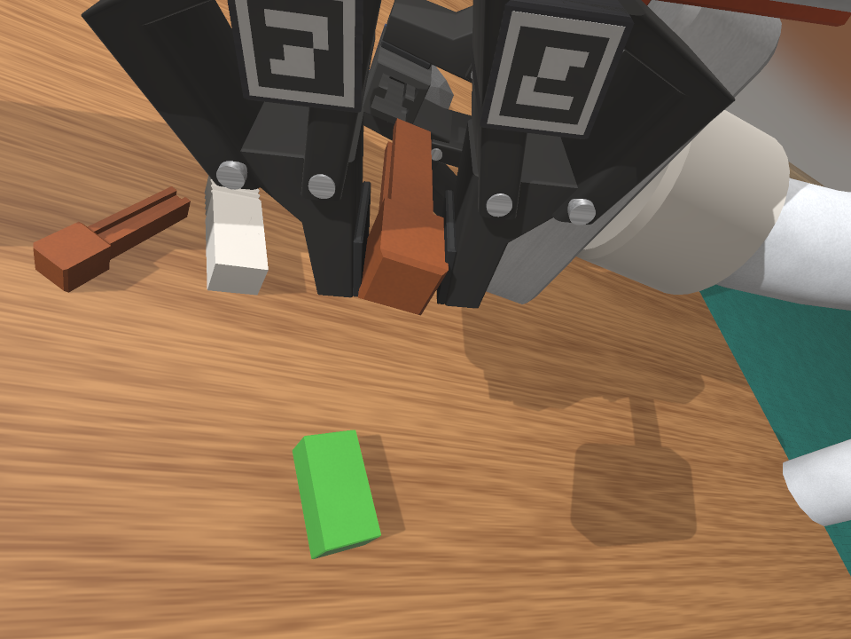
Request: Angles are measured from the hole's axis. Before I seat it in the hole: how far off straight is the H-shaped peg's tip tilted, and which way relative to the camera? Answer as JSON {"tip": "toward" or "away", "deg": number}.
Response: {"tip": "away", "deg": 5.9}
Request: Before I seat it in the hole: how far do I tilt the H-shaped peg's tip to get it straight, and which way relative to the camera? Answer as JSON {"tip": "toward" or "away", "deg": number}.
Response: {"tip": "toward", "deg": 5.9}
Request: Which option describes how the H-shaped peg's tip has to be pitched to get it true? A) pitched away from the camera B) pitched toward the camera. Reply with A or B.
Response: B
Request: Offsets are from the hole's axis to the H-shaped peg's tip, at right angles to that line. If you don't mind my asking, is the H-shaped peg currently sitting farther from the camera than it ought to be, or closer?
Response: farther
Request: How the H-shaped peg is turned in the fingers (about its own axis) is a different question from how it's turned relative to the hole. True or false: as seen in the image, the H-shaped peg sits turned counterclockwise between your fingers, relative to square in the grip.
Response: False
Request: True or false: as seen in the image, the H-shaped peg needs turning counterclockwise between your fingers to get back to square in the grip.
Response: True
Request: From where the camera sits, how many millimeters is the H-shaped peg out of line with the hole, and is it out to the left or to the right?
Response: 5.4 mm, to the right
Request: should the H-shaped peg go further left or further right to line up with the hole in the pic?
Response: further left
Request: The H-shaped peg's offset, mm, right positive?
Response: 5.4 mm
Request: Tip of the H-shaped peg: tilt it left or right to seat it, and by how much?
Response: Right by 1.5°
